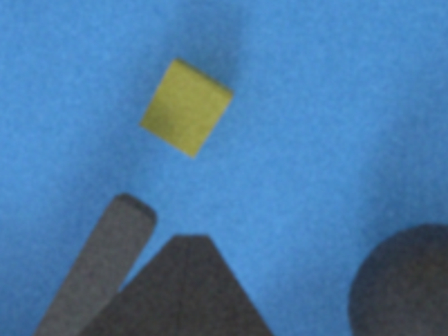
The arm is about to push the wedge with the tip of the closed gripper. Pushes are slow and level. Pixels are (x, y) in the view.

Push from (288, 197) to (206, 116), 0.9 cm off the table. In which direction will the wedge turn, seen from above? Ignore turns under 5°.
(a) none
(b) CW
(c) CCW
a
